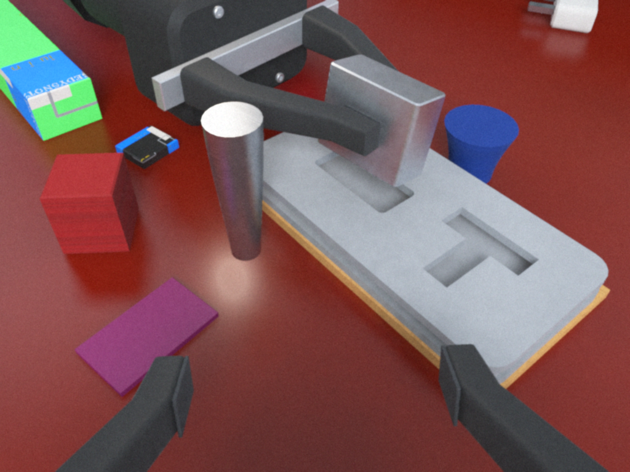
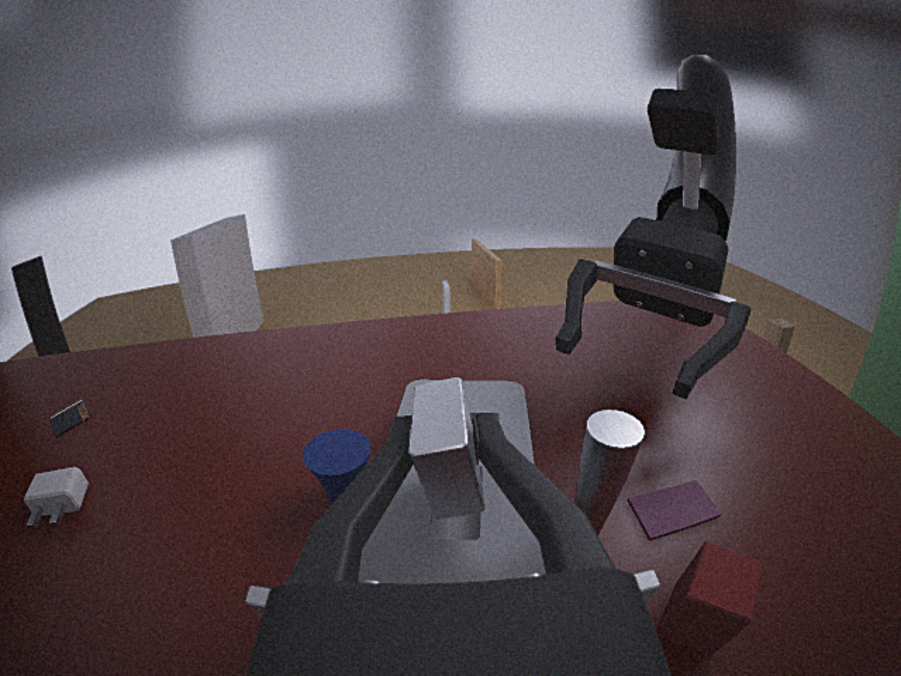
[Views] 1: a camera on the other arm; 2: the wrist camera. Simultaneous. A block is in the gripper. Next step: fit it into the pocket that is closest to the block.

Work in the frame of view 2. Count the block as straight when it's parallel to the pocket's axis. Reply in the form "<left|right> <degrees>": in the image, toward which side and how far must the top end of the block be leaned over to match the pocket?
right 11
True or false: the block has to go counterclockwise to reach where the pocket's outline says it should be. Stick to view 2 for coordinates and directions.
False.
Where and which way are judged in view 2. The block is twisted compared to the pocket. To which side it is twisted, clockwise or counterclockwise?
Counterclockwise
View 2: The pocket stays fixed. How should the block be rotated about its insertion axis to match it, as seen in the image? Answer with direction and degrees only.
clockwise 7 degrees
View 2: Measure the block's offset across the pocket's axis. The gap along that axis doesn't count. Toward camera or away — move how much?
1.9 mm toward the camera.
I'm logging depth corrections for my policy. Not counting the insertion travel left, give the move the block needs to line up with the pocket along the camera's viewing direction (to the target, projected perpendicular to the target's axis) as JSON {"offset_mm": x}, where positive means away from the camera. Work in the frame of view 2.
{"offset_mm": -1.9}
